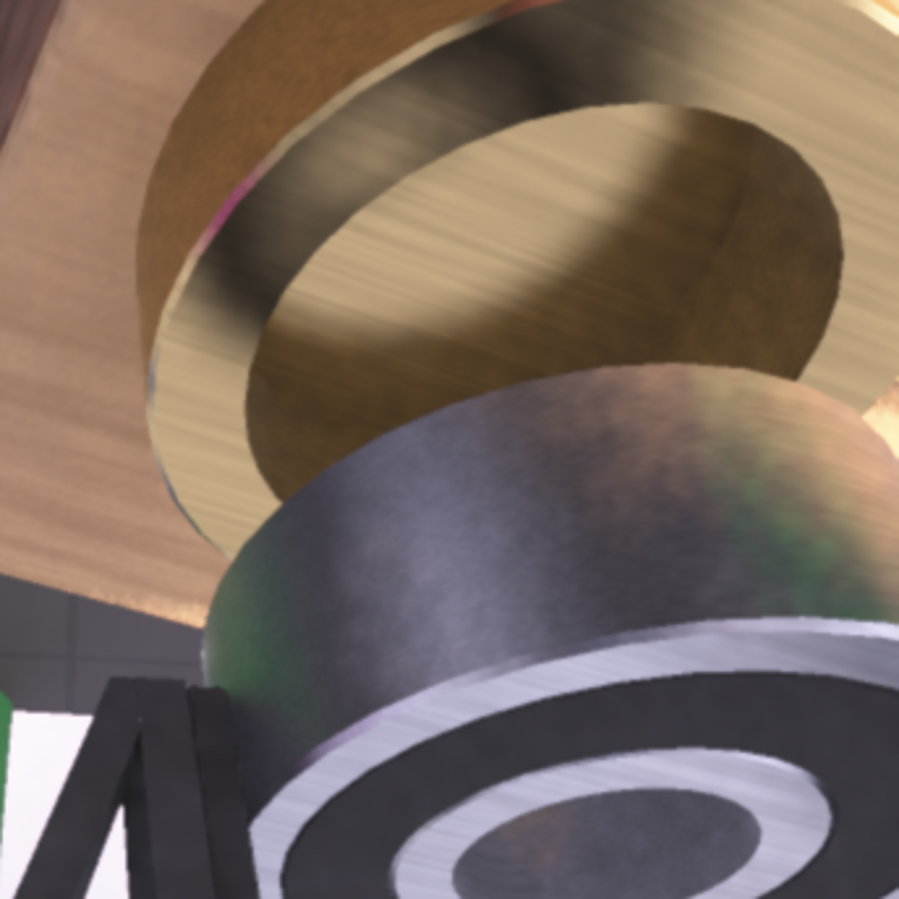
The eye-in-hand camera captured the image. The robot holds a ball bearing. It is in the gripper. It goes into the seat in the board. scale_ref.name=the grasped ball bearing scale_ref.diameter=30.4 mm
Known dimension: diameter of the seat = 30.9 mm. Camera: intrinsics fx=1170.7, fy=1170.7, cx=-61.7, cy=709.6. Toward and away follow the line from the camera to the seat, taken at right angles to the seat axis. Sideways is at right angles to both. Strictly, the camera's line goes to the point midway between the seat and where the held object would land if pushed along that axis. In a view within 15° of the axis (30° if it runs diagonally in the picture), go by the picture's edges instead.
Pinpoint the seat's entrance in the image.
(521, 374)

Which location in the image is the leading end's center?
(524, 625)

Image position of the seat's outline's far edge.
(573, 537)

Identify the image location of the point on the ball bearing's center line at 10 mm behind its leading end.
(580, 802)

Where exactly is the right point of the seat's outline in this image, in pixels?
(843, 246)

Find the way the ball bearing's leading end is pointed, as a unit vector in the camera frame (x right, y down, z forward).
[0.05, -0.80, 0.59]

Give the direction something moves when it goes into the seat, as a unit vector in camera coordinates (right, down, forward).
[0.05, -0.81, 0.59]

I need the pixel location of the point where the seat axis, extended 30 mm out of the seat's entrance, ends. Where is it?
(694, 829)

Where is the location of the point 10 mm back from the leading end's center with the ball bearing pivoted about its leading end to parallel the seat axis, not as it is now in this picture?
(580, 803)

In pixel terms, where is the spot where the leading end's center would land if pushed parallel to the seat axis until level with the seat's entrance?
(444, 375)

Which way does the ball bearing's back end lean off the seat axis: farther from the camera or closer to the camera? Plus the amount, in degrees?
0.4 deg closer
